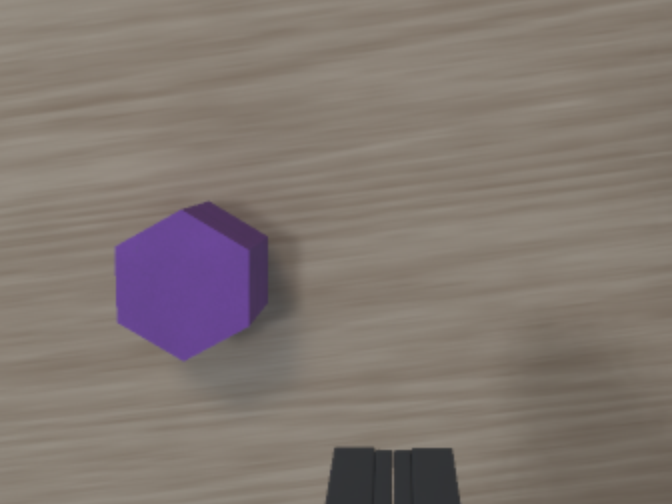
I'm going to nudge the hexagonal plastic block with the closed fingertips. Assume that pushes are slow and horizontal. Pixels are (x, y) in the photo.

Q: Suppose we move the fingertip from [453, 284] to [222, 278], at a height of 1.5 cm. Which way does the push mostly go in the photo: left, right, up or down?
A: left

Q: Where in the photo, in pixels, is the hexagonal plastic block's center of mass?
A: [197, 277]

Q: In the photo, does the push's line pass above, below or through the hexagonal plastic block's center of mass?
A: Through it

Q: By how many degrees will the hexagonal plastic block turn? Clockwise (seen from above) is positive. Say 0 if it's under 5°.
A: 0
